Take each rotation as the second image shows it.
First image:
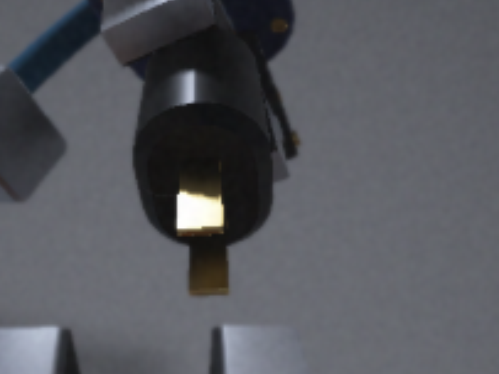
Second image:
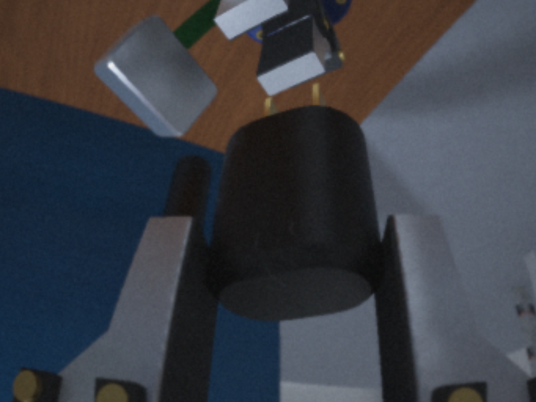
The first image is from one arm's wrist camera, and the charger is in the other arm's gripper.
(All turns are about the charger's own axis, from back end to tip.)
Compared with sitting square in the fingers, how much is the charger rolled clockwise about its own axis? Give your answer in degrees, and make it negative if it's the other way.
-19
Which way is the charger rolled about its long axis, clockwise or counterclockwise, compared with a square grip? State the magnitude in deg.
counterclockwise, 19°
